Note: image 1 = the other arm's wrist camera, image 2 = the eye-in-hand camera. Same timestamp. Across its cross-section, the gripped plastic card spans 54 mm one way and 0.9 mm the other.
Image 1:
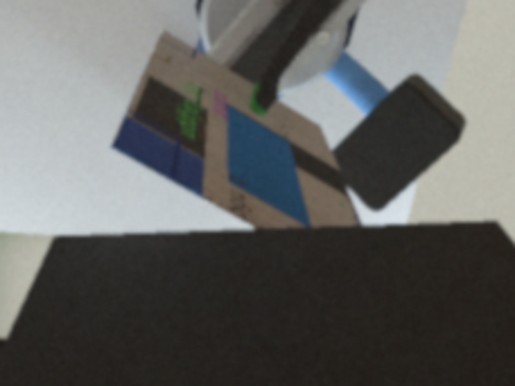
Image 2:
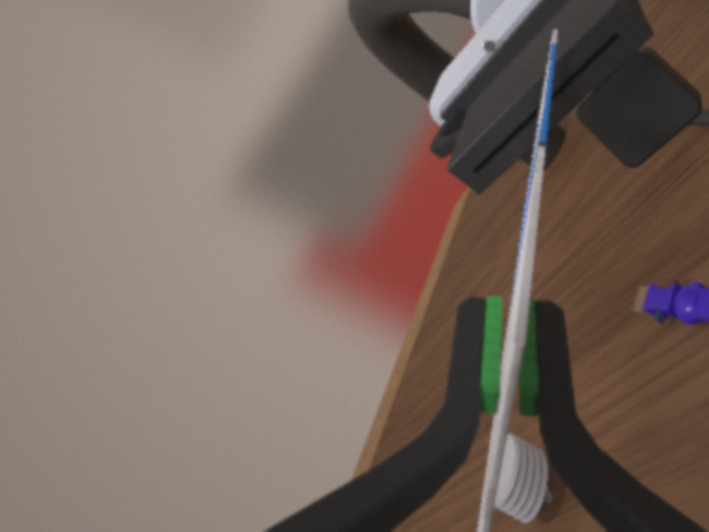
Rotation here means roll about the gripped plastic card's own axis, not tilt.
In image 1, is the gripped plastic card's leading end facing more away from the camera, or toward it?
Toward
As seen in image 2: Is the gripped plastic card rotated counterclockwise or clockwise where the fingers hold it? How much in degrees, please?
Clockwise, 6°
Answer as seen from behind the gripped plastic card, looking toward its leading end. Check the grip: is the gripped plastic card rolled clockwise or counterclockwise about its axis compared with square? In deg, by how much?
Clockwise, 6°
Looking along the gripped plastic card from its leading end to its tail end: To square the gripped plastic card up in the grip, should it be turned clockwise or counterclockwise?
Clockwise
